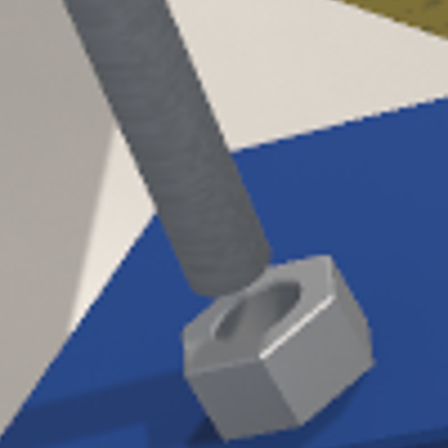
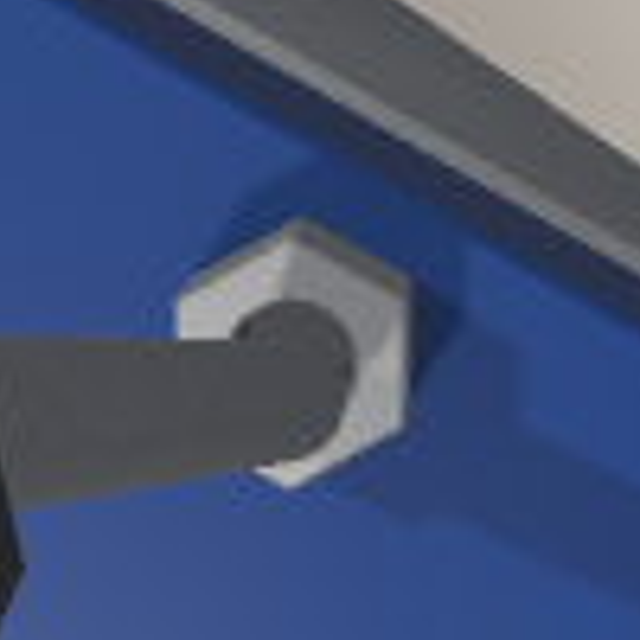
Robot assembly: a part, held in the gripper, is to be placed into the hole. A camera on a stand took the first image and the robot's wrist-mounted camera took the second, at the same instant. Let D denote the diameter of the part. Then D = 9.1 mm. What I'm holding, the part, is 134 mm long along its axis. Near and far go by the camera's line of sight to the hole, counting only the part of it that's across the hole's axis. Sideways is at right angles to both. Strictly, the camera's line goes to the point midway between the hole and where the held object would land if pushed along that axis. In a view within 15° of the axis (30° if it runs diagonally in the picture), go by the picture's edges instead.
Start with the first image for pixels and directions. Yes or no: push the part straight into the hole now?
No. Tilt the part's tail end 6° left and 15° away from the camera, pivoting on its tip. Shift the part 1.4 mm toward the camera. Then slide it straight in.
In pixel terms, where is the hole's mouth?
(255, 312)
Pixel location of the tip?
(229, 265)
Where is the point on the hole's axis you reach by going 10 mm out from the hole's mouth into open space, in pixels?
(209, 233)
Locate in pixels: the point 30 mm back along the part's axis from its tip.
(130, 36)
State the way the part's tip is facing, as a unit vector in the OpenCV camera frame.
[0.33, 0.55, 0.77]
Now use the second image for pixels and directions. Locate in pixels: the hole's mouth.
(290, 366)
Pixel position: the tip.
(285, 402)
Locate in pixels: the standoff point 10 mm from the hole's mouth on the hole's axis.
(277, 400)
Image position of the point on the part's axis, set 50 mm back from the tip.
(63, 418)
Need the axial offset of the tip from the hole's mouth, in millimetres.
5.3 mm
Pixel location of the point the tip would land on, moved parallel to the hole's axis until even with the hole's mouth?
(292, 383)
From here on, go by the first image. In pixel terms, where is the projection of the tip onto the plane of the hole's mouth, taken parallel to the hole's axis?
(253, 306)
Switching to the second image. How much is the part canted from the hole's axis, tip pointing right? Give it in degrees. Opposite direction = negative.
13
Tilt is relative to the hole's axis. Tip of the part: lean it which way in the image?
Left
